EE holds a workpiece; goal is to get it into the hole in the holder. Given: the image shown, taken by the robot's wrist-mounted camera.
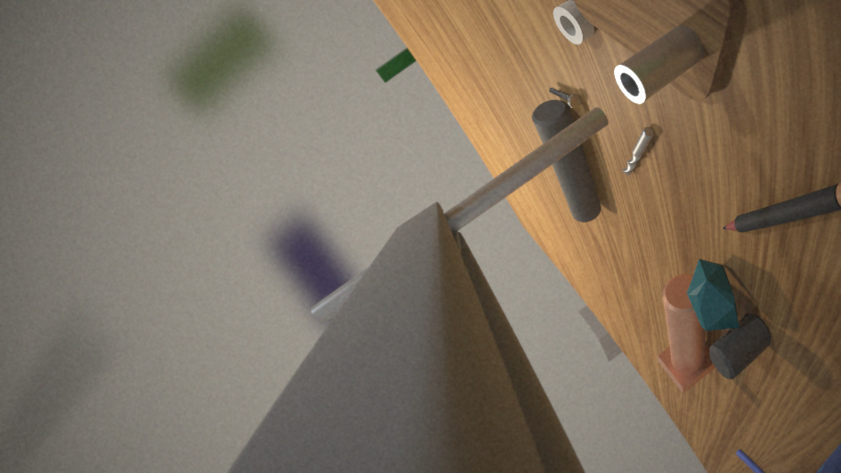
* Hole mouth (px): [629, 84]
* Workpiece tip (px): [601, 116]
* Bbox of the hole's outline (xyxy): [620, 72, 639, 96]
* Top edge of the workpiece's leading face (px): [595, 107]
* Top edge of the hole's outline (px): [621, 73]
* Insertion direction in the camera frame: [0.81, -0.57, -0.14]
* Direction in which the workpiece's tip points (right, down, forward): [0.81, -0.57, -0.14]
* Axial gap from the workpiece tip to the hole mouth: 1.40 cm
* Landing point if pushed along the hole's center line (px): [632, 94]
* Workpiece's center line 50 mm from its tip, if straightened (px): [471, 207]
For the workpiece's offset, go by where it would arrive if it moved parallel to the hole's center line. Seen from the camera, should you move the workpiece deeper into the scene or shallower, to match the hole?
Shallower
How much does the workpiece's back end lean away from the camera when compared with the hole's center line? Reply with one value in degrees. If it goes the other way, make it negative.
0
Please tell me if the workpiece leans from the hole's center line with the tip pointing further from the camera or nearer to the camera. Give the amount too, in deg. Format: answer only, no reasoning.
0°
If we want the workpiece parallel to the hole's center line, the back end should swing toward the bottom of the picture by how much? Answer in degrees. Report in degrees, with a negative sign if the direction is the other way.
0
